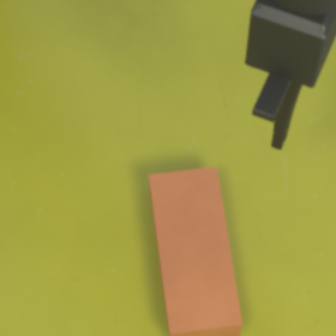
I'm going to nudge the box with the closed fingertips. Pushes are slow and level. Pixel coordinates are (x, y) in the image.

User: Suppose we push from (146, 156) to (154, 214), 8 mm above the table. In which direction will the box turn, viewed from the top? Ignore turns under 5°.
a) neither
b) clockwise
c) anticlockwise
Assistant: c

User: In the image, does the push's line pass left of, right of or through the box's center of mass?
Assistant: Left of it

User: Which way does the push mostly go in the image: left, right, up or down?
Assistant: down
